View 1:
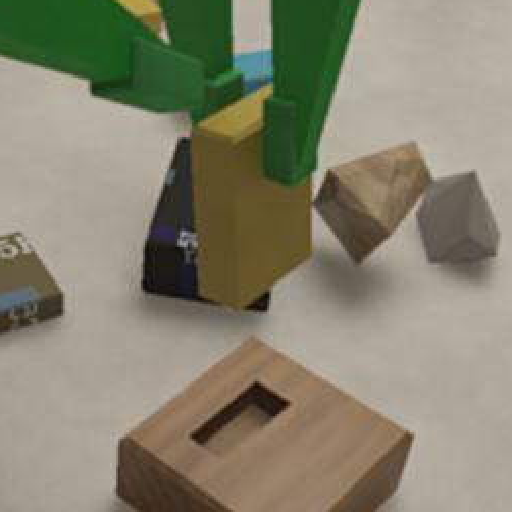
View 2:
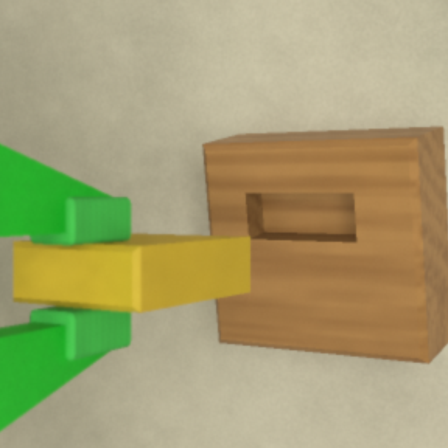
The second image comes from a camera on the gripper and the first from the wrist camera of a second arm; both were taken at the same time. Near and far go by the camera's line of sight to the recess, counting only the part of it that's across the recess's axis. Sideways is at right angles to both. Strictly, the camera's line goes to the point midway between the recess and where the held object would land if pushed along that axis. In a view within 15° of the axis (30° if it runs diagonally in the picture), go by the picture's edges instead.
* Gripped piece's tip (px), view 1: [256, 279]
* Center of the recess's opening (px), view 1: [241, 419]
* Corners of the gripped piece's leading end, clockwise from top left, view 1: [205, 298], [274, 249], [305, 261], [237, 311]
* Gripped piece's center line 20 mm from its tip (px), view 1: [254, 181]
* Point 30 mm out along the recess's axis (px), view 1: [258, 311]
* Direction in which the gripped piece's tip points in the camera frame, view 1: [0.06, 0.81, 0.58]
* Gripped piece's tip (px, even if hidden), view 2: [192, 261]
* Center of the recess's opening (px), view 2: [299, 216]
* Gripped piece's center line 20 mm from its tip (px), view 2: [125, 269]
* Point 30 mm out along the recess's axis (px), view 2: [229, 250]
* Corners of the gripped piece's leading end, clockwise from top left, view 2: [140, 238], [247, 241], [247, 286], [140, 279]
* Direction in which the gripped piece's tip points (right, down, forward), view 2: [0.57, 0.00, 0.82]
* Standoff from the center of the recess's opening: 39.0 mm
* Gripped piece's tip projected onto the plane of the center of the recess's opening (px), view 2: [288, 216]
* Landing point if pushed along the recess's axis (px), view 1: [234, 425]

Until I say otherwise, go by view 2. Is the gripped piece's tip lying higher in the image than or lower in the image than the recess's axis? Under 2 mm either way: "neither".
neither

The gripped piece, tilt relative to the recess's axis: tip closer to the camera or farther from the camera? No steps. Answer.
Farther

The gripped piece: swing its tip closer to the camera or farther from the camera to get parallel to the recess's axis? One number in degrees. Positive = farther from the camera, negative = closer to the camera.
-4

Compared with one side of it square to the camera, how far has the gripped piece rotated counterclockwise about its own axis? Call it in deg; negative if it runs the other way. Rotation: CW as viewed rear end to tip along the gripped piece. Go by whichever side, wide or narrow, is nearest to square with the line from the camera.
-8

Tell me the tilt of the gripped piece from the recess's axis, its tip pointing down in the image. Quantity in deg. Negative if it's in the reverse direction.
9

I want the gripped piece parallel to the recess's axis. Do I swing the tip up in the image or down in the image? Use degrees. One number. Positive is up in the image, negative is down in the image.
9

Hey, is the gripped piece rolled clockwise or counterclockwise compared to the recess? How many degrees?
0 deg

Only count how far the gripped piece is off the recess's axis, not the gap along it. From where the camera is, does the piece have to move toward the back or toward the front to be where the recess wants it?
front

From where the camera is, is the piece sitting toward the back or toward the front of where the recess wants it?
back

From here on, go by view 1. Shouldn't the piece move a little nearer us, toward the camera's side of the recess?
No

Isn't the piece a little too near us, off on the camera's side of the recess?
Yes
